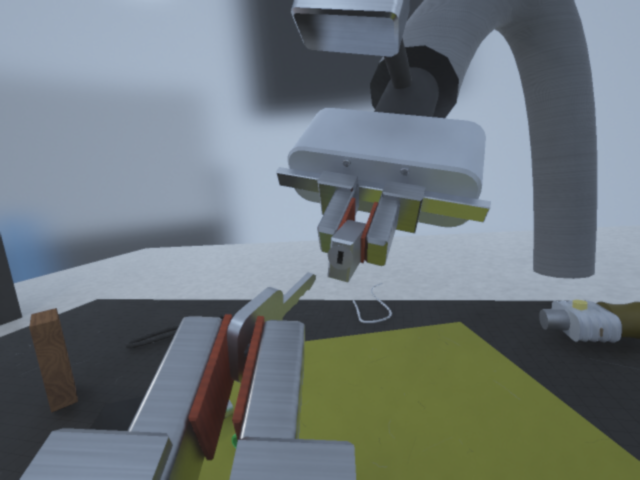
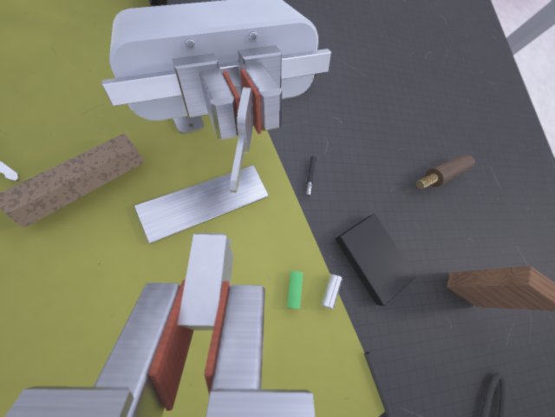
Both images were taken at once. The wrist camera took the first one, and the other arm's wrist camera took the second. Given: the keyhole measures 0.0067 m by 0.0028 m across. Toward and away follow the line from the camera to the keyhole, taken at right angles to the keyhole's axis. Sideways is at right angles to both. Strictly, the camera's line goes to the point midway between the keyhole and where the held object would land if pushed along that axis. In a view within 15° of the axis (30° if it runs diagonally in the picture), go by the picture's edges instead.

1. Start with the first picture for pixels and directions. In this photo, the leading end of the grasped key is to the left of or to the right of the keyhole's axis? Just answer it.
left
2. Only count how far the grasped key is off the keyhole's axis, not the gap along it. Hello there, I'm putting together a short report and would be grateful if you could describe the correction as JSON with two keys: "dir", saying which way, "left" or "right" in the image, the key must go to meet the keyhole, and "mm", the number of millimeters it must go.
{"dir": "right", "mm": 4}
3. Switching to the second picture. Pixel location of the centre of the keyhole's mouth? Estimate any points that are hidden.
(214, 241)
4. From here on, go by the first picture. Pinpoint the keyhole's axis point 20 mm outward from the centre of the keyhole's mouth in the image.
(325, 277)
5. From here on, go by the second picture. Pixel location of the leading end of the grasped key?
(233, 191)
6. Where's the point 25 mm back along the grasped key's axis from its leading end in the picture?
(242, 143)
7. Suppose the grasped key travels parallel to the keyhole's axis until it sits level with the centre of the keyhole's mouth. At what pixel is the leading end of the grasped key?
(227, 241)
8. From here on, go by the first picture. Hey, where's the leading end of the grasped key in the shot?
(313, 276)
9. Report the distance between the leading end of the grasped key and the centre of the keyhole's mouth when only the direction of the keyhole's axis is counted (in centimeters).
2.1
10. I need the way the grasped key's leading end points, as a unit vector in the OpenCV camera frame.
[0.41, -0.34, 0.84]
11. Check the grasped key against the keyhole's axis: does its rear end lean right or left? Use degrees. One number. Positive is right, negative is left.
-3
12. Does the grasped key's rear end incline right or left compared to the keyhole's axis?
left
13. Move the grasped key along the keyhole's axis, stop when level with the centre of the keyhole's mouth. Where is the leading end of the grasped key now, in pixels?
(330, 255)
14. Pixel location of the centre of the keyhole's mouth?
(340, 257)
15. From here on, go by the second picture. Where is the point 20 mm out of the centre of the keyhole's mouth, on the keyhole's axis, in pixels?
(220, 193)
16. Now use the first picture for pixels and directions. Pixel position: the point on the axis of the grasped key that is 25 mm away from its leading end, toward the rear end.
(281, 308)
